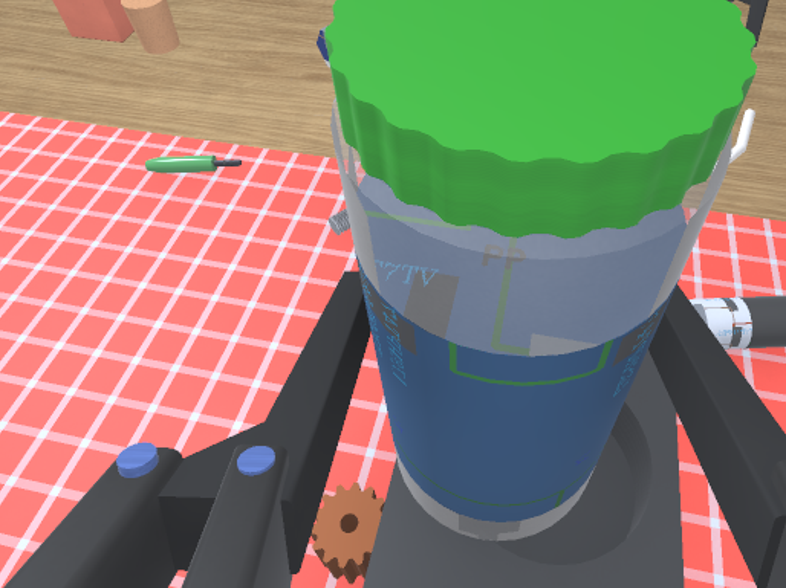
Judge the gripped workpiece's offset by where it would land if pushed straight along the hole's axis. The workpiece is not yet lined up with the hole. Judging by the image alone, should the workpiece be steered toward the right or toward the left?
Toward the right
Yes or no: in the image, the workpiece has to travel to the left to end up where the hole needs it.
No
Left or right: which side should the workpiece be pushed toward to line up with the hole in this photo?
right
